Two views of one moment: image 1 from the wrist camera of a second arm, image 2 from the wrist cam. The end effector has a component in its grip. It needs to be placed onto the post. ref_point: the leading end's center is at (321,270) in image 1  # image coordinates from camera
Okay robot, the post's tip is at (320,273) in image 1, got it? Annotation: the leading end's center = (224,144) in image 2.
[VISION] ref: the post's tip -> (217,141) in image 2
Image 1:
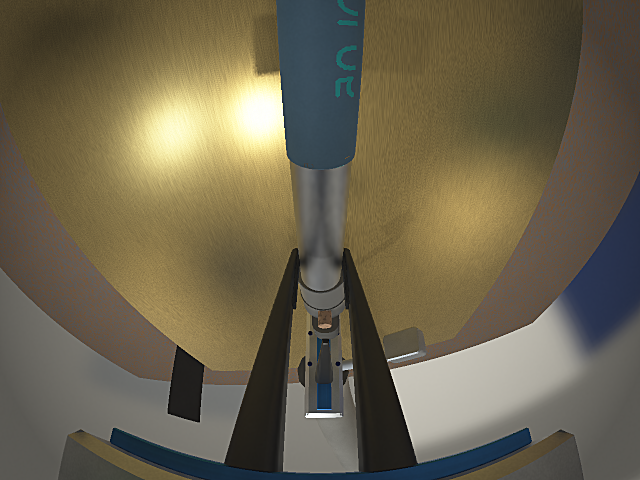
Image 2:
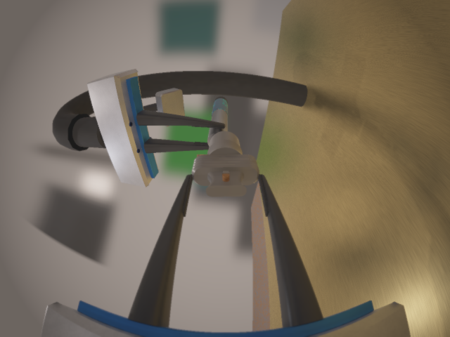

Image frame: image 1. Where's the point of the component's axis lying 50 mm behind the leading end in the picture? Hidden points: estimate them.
(326,309)
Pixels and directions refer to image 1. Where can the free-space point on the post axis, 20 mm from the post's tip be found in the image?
(320,293)
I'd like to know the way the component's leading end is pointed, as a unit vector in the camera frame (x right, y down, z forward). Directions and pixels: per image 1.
[-0.08, -0.63, -0.77]
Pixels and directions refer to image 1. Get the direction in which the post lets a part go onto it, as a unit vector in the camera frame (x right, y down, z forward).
[0.00, -0.65, -0.76]
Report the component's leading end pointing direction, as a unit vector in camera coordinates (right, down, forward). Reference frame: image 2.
[-0.02, -0.57, 0.82]
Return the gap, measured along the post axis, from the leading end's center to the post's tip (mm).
6 mm
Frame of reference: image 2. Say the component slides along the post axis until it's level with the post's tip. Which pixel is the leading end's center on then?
(224,141)
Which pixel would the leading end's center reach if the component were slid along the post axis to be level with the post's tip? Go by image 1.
(321,263)
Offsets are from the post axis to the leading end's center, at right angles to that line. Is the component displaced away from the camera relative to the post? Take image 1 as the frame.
Yes
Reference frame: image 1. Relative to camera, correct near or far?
Near
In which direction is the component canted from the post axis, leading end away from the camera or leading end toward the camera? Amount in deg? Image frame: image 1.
toward, 1°
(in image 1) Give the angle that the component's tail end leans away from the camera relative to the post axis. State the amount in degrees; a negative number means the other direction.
1
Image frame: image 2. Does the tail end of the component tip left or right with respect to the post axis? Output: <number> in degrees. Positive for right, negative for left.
1
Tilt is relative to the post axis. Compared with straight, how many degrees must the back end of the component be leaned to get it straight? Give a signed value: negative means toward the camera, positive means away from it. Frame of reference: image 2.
+4°
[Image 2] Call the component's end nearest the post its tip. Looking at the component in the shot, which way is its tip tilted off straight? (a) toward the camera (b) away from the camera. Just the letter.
b
